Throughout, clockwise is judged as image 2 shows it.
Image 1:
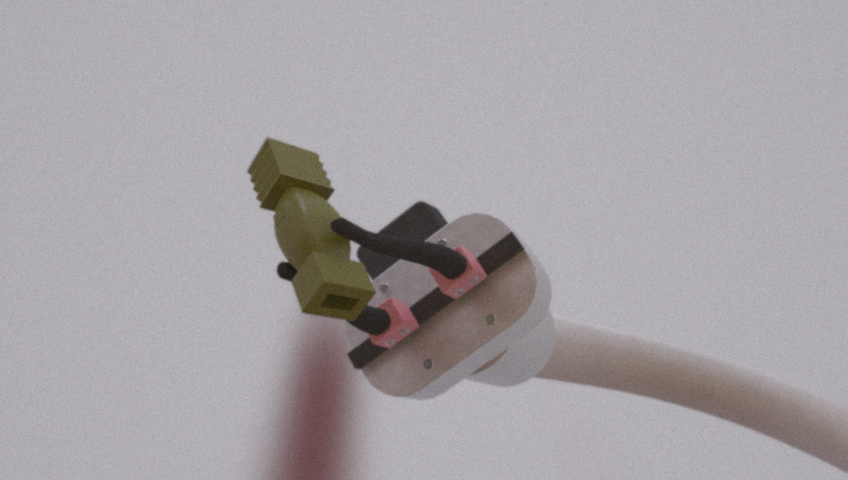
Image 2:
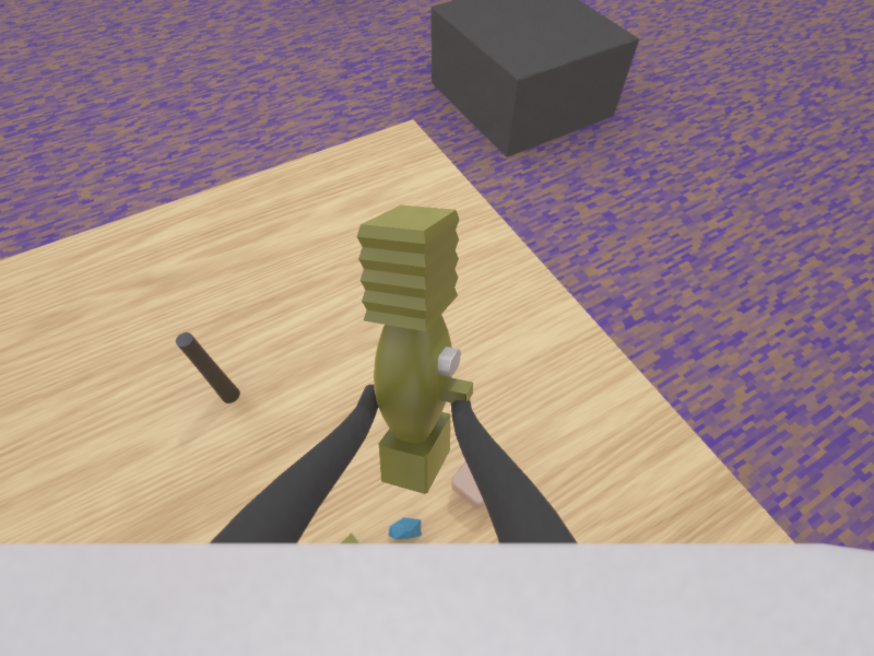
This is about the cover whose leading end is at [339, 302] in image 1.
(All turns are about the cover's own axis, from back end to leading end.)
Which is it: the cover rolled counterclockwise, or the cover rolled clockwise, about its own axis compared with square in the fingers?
Clockwise
